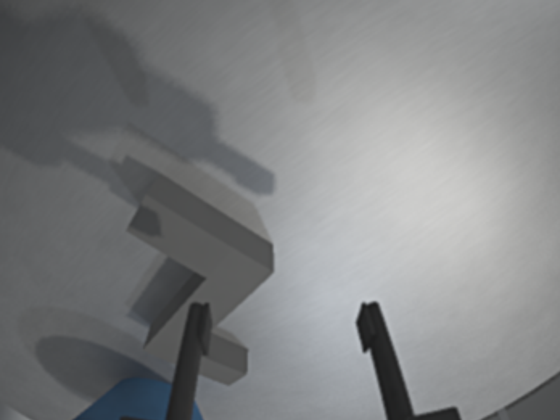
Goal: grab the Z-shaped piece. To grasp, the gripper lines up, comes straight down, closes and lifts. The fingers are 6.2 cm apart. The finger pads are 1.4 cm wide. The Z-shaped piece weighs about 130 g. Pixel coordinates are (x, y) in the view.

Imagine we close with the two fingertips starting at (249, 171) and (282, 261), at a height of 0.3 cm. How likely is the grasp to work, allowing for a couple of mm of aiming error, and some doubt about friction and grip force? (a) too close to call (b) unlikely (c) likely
b
